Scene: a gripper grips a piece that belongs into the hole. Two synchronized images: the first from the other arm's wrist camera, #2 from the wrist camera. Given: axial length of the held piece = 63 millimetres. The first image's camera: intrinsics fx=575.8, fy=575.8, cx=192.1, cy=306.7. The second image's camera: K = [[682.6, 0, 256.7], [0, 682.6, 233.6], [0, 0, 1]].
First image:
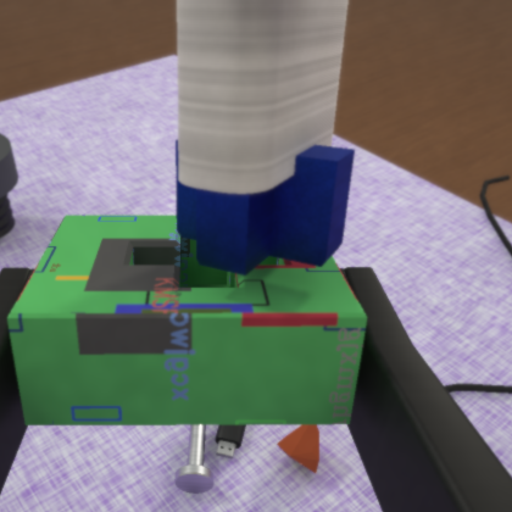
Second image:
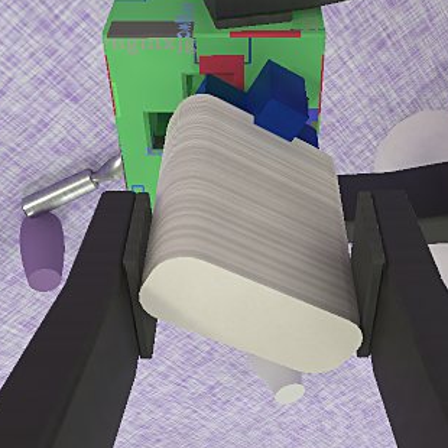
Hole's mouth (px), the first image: (206, 252)
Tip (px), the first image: (256, 243)
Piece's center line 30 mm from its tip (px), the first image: (267, 68)
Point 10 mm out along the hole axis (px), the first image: (207, 205)
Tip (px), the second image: (253, 115)
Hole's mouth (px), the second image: (212, 133)
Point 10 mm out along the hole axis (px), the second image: (210, 156)
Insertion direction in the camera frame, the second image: [-0.01, -0.66, 0.75]
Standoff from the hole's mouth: 6.0 mm
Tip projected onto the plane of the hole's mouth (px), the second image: (253, 101)
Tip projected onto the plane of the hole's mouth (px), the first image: (255, 273)
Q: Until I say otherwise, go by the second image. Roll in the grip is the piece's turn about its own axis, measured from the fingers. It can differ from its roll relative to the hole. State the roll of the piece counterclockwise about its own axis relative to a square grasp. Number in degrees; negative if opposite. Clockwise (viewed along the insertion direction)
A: -30.6
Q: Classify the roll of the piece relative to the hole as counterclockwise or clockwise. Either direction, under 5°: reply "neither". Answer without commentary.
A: Clockwise
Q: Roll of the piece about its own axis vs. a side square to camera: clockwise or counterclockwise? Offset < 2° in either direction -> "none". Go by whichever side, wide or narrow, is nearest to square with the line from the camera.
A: Clockwise
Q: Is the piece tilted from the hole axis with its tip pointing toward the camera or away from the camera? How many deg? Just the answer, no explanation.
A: 0.0°
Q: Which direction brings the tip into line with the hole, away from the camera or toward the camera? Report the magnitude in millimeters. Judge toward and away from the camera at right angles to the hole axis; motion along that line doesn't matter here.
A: Away, 9.4 mm
